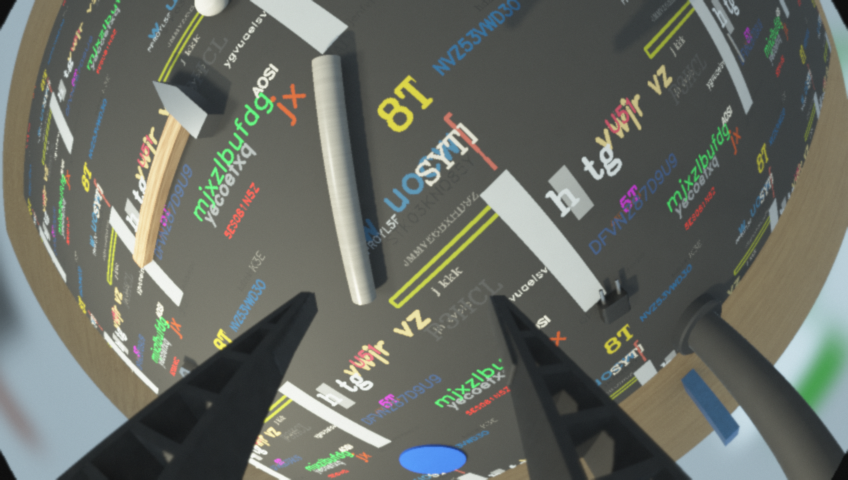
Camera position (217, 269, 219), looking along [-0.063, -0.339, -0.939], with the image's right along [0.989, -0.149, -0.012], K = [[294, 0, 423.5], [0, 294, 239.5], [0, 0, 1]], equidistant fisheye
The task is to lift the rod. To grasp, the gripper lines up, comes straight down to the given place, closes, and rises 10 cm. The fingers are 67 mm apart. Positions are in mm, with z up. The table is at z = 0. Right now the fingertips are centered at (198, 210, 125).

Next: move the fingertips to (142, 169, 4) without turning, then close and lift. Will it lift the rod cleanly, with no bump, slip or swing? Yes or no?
Yes
